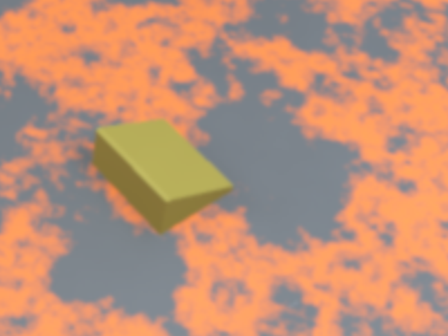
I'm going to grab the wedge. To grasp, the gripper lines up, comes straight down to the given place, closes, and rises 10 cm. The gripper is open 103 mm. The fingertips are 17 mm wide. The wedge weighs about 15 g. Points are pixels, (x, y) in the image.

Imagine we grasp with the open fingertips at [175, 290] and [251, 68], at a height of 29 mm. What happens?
The fingers miss it, and close on air.
